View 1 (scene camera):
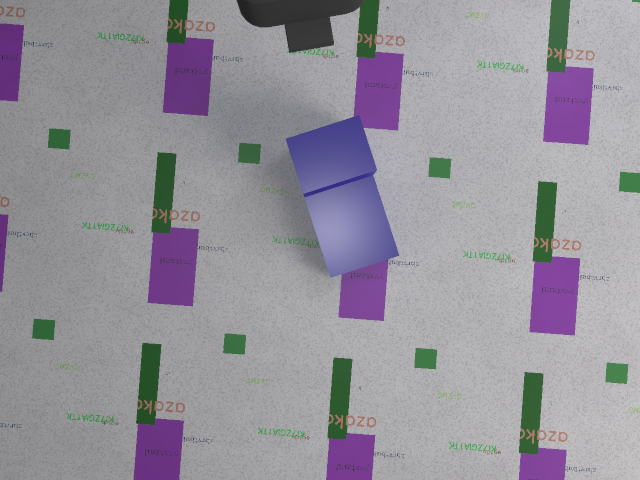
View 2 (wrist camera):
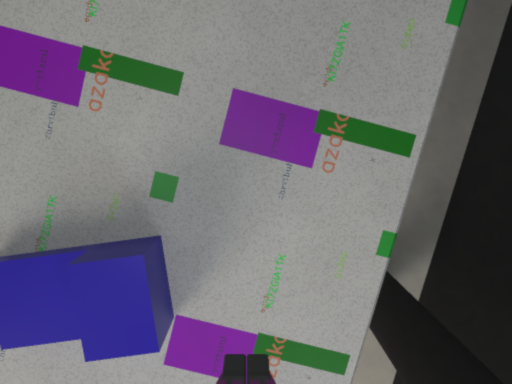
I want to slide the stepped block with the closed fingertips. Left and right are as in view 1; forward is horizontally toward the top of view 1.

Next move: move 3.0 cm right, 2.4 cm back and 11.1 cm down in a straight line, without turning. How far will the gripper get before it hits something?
All the way
